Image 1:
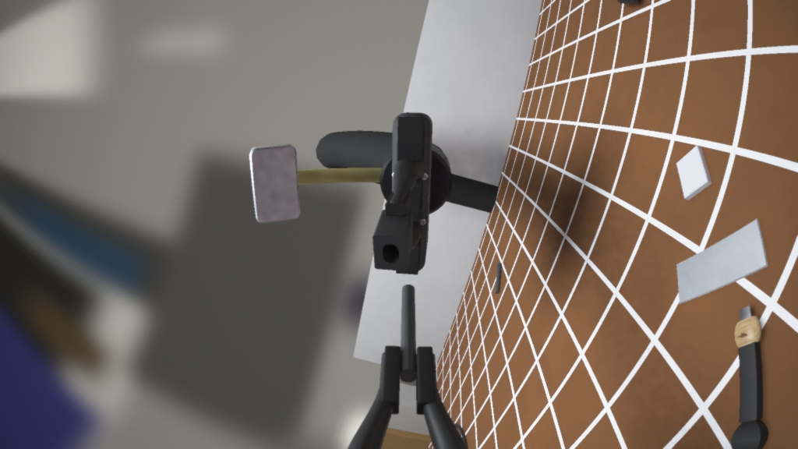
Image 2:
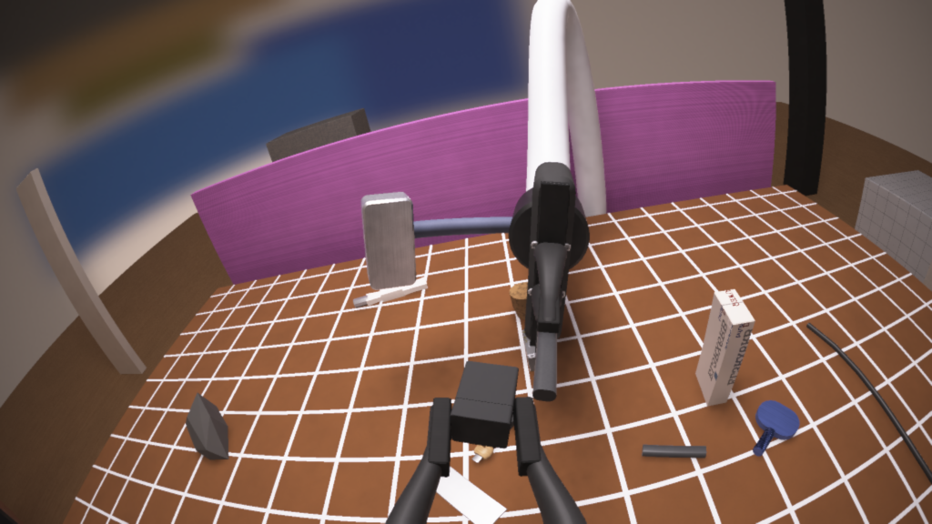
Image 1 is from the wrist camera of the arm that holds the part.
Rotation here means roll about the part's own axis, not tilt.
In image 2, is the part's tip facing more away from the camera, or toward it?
Toward
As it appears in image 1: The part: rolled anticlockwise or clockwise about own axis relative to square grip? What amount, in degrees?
Anticlockwise, 3.3°
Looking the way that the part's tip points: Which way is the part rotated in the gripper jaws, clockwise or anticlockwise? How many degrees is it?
Anticlockwise, 3.3°
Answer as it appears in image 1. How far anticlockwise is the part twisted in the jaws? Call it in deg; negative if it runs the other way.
+3.3
